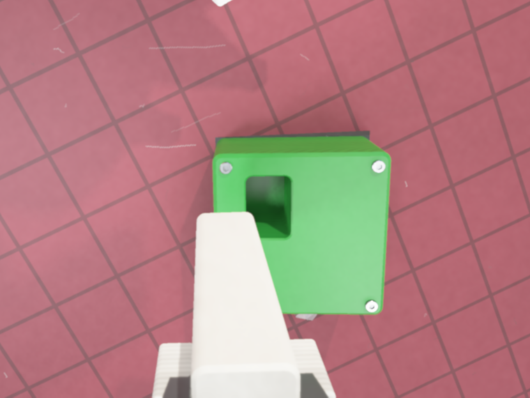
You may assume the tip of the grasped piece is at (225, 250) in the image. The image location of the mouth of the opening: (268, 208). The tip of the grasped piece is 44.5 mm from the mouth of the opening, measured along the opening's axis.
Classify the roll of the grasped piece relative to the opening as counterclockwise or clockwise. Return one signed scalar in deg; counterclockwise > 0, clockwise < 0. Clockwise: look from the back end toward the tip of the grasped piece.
0

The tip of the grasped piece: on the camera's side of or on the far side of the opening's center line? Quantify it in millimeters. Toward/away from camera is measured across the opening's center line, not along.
1.6 mm to the camera's side

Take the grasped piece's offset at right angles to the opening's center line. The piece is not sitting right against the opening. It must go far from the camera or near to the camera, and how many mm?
Far from the camera, by 1.6 mm.

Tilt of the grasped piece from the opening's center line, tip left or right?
left

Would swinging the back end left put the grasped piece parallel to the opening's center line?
yes
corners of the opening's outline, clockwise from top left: (245, 176), (291, 176), (291, 239), (246, 239)
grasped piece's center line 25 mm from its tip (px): (230, 288)
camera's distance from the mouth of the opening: 20.1 cm
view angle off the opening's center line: 19°
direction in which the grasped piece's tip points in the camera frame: [-0.01, -0.21, 0.98]
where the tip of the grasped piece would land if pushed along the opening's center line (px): (228, 206)
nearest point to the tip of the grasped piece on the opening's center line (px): (276, 253)
